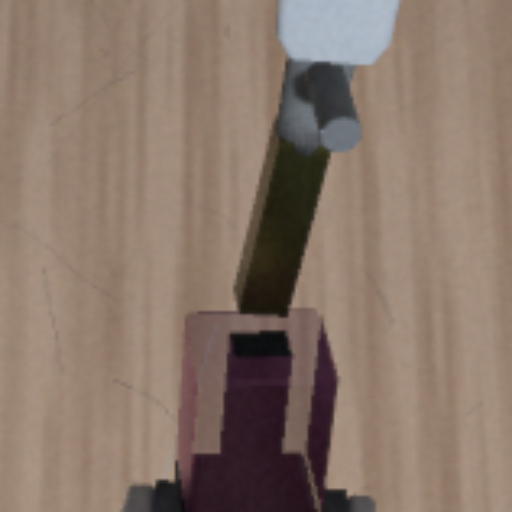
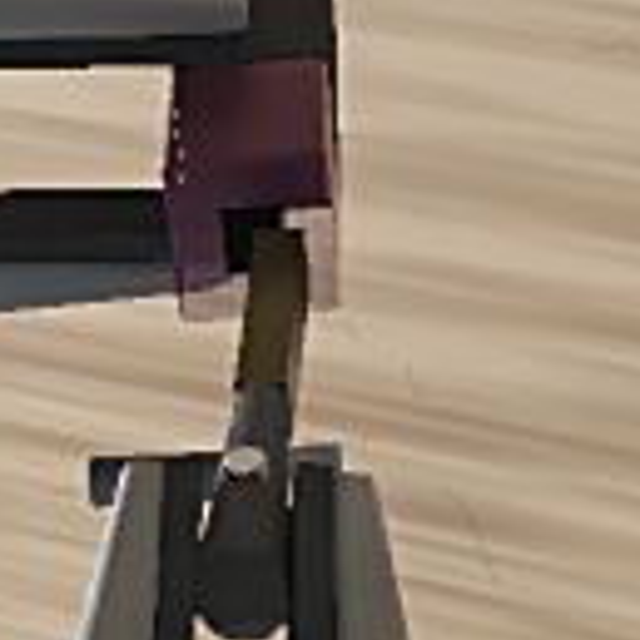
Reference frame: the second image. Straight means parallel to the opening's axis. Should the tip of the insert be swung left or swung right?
It should be swung left.

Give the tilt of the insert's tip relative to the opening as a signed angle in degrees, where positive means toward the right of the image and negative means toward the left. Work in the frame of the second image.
+3°

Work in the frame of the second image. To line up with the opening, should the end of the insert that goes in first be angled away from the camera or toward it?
away

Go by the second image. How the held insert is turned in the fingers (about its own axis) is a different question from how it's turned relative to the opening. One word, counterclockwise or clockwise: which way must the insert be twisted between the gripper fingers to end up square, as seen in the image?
clockwise

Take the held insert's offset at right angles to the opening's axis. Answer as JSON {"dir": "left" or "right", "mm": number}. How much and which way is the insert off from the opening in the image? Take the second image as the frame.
{"dir": "right", "mm": 2.1}
